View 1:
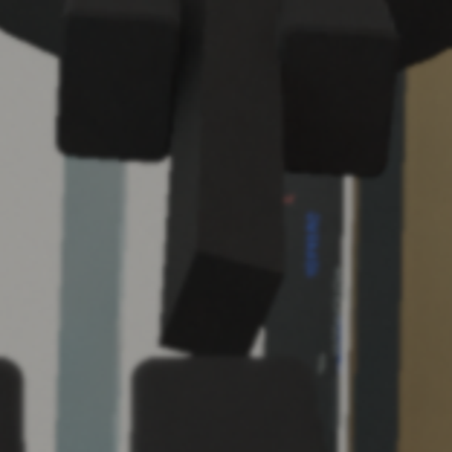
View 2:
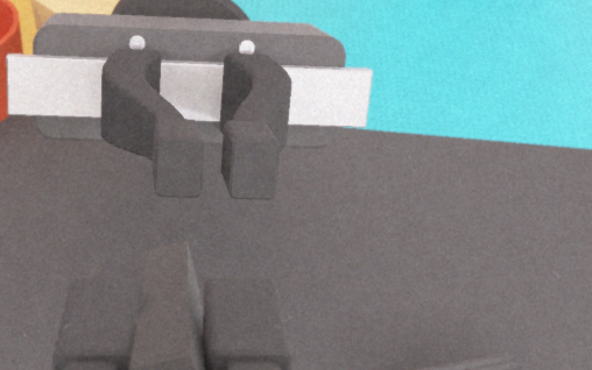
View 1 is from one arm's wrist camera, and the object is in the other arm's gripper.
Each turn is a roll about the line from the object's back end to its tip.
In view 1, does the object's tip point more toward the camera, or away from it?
Toward
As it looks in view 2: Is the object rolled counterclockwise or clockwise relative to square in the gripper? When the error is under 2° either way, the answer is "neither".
Counterclockwise
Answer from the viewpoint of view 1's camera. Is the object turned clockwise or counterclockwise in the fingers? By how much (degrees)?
14° clockwise
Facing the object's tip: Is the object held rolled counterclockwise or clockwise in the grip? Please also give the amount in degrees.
14° clockwise
